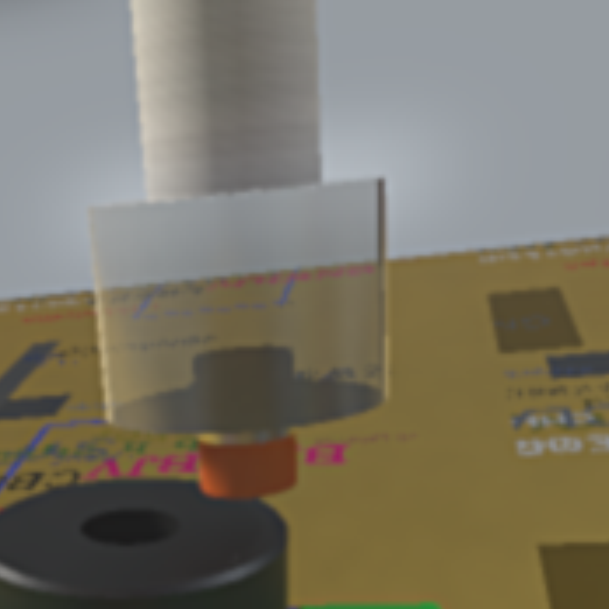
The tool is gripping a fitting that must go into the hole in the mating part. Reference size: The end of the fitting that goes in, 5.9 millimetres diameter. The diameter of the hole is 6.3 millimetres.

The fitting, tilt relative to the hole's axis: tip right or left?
Right

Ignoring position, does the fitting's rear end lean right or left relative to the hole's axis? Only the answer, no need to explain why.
Left
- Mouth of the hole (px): (130, 526)
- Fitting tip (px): (249, 486)
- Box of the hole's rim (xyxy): [80, 508, 180, 545]
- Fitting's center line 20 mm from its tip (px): (230, 137)
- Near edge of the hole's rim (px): (128, 545)
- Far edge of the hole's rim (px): (132, 508)
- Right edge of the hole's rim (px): (181, 525)
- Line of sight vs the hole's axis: 69 deg
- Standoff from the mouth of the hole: 2.4 mm
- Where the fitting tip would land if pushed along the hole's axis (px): (249, 522)
